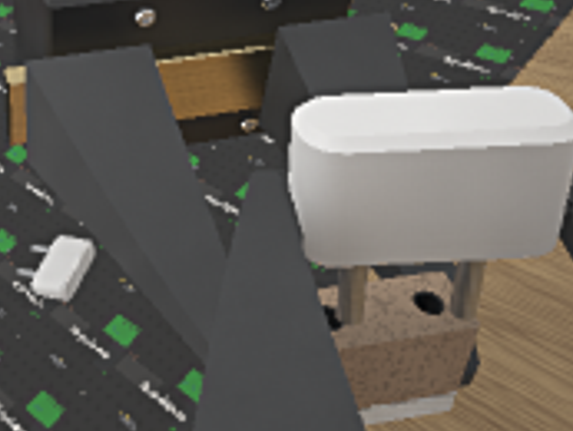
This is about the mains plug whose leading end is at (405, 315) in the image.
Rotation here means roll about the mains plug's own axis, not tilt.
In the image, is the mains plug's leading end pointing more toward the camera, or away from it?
away
